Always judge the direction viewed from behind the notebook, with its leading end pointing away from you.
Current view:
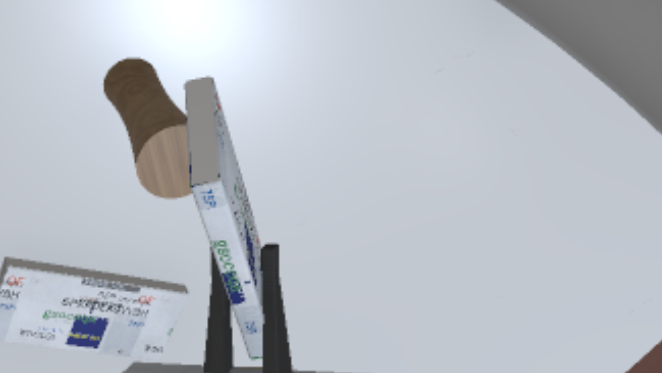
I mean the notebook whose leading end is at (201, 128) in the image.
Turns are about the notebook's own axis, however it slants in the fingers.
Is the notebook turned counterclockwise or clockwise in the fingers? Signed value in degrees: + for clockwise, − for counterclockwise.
12.5
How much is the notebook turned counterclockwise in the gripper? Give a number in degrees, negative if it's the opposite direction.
-12.5
